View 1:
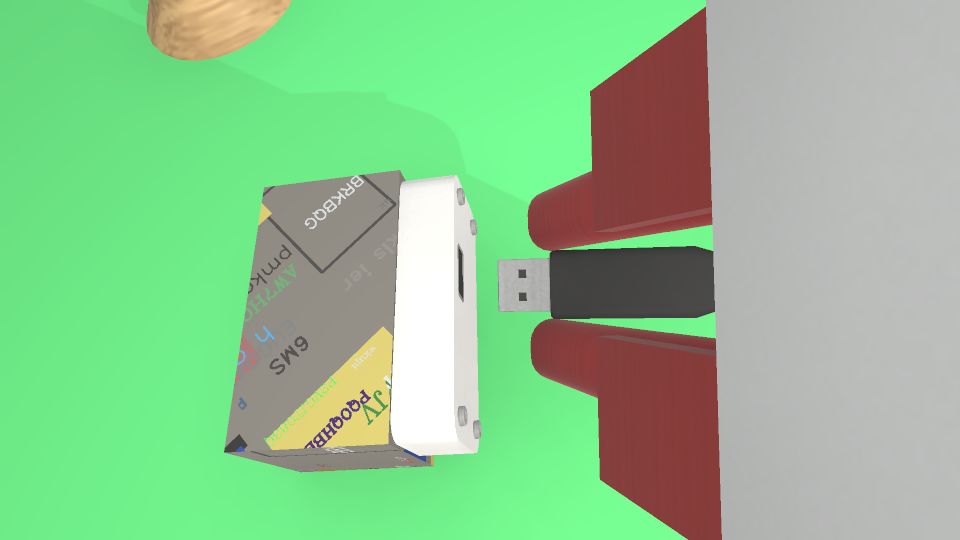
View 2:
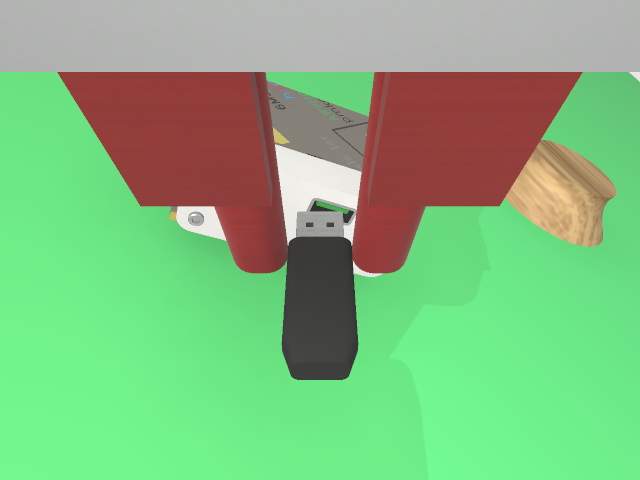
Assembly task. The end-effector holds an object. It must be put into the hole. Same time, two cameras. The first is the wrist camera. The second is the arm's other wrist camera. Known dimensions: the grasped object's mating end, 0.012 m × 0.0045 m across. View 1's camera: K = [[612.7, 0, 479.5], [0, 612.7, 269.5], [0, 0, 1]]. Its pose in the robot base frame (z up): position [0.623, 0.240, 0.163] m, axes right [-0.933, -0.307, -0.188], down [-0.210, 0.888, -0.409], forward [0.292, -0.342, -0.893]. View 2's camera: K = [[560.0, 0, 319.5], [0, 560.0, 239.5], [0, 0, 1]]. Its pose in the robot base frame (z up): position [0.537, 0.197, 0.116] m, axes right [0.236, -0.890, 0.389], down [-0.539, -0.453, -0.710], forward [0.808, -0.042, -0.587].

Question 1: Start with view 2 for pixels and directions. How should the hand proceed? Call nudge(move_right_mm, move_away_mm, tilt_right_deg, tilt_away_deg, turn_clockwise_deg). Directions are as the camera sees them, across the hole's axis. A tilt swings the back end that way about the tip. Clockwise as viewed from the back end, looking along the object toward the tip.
nudge(3.4, 6.6, 4, 2, 23)
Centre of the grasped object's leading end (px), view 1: (499, 285)
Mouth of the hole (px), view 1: (460, 272)
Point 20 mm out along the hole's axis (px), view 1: (542, 264)
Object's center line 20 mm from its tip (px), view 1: (586, 283)
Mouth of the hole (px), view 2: (331, 212)
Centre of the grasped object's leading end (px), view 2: (319, 217)
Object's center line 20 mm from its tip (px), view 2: (319, 269)
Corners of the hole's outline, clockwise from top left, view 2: (315, 199), (354, 211), (347, 223), (308, 212)
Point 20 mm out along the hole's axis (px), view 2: (338, 260)
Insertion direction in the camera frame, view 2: [-0.07, -0.66, 0.75]
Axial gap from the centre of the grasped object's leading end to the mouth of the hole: 10.1 mm
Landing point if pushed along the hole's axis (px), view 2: (317, 195)
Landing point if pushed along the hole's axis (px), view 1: (457, 289)
